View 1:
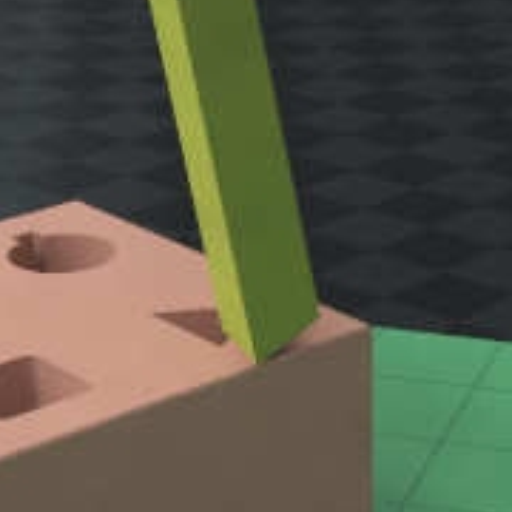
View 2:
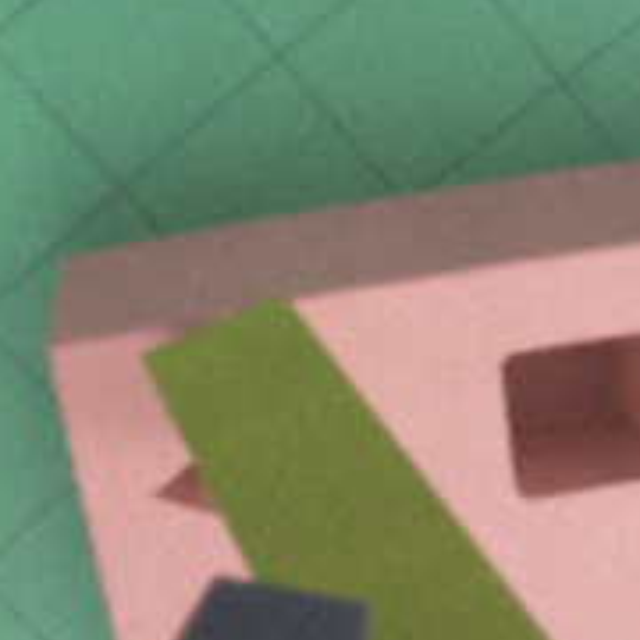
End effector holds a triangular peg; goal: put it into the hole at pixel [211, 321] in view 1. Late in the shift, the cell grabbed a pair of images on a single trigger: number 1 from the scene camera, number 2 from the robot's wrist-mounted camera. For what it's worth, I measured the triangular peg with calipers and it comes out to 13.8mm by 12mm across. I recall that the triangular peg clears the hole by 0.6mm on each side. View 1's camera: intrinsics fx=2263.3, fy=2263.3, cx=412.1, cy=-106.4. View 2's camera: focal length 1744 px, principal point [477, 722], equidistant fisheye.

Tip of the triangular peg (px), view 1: [267, 339]
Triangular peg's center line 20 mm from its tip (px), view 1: [237, 202]
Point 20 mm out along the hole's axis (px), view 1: [209, 183]
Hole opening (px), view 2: [248, 477]
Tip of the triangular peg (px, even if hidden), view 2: [224, 359]
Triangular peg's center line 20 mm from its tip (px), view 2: [280, 448]
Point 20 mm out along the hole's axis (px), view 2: [261, 567]
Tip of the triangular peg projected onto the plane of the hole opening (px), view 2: [224, 356]
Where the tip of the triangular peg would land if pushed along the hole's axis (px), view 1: [267, 346]

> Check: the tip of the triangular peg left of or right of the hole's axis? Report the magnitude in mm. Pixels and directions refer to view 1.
8 mm right

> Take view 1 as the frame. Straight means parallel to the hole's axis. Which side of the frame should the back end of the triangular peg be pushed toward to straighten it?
Right

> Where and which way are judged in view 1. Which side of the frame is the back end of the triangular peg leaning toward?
Left

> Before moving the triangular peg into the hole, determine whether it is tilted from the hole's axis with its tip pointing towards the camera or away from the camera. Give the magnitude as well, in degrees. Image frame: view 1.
2° away

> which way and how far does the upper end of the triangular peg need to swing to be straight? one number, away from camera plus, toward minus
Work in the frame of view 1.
+2°

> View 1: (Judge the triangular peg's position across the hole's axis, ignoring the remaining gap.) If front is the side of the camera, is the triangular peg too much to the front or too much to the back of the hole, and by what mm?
Too much to the front, 9 mm.

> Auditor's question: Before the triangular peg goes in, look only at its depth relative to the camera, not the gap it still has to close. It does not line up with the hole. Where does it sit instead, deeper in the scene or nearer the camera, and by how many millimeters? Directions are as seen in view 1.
Nearer the camera, 9 mm

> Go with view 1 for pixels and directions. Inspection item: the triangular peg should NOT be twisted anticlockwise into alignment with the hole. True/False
False

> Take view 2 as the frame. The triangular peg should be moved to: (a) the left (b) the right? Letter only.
b

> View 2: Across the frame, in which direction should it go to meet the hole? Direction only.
right
